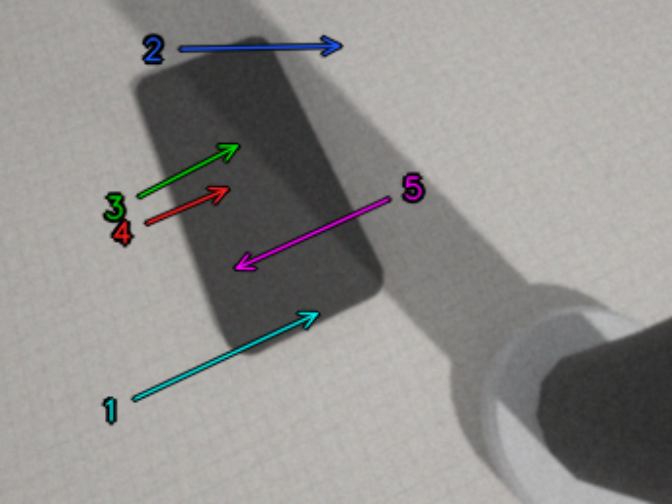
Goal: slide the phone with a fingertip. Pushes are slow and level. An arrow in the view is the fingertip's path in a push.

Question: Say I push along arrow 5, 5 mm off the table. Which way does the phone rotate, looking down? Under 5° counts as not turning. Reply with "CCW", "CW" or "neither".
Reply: CW
